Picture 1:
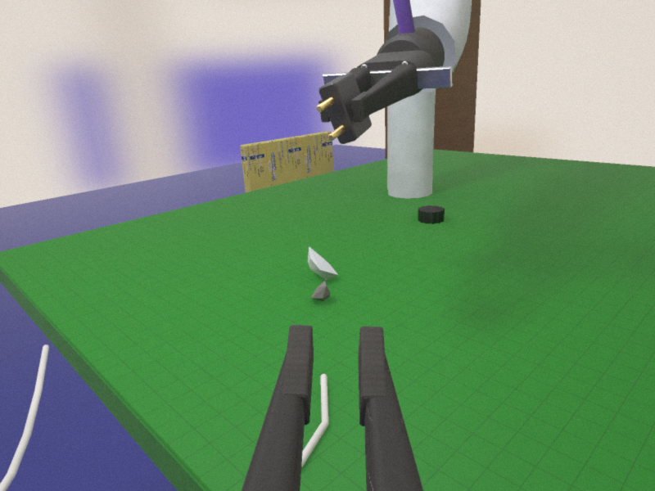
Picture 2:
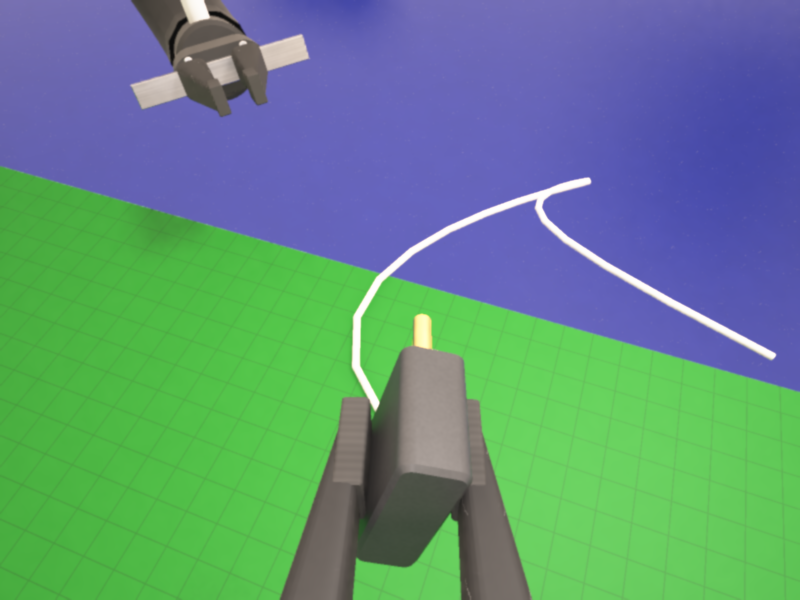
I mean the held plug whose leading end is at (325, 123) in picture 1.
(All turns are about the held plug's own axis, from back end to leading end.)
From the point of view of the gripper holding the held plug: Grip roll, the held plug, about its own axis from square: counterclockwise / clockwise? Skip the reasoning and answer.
Clockwise
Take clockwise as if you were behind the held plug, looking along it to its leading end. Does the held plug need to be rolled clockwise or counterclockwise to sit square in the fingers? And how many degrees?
16° counterclockwise
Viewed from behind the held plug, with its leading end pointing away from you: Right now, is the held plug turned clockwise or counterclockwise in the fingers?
Clockwise
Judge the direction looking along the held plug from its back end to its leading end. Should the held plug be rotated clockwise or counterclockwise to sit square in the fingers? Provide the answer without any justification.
Counterclockwise
